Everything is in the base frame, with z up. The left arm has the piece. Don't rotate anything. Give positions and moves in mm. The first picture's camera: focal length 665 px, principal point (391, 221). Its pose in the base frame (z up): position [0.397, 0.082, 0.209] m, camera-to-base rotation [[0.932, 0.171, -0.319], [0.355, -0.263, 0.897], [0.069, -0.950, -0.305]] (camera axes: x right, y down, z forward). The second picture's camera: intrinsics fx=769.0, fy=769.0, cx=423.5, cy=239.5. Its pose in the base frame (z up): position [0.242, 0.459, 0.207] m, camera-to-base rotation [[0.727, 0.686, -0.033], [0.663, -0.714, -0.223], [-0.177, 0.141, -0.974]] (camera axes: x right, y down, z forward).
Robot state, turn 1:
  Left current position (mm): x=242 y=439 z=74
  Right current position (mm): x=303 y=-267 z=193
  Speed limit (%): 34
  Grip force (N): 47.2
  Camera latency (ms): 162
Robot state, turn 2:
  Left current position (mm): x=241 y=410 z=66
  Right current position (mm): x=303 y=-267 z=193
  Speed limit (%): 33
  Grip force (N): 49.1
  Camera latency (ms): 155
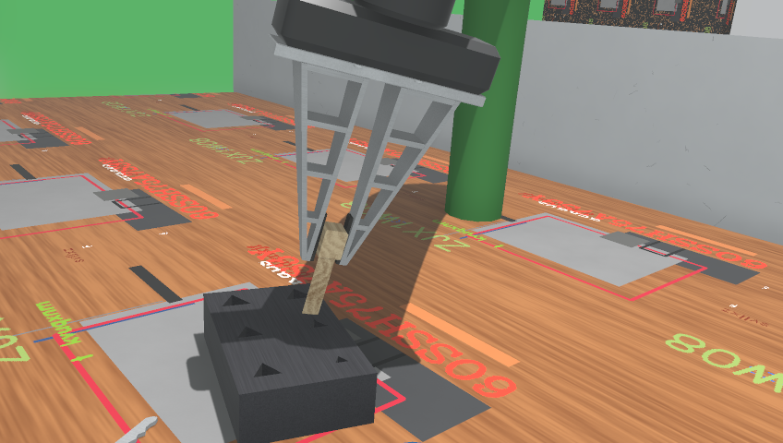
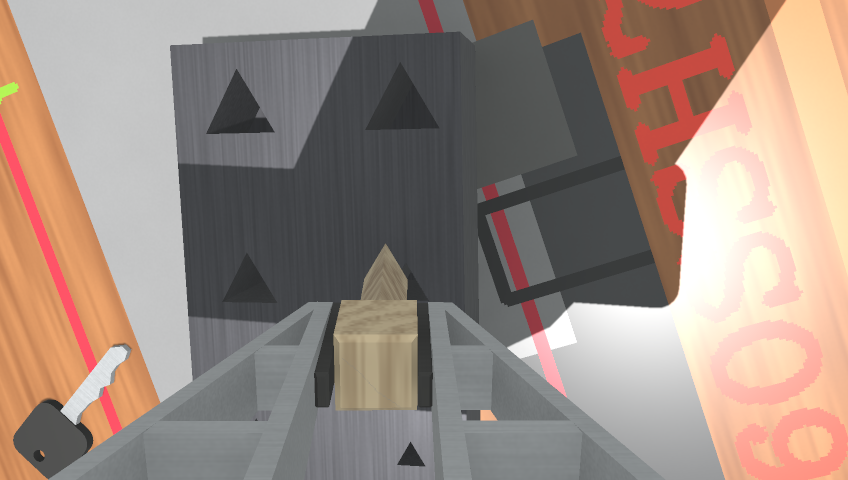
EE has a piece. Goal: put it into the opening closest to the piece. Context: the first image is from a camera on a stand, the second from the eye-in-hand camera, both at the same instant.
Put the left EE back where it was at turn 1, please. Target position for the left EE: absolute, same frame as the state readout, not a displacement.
x=242 y=439 z=74

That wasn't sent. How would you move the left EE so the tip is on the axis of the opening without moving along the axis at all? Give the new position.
x=248 y=408 z=66

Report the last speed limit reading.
33%
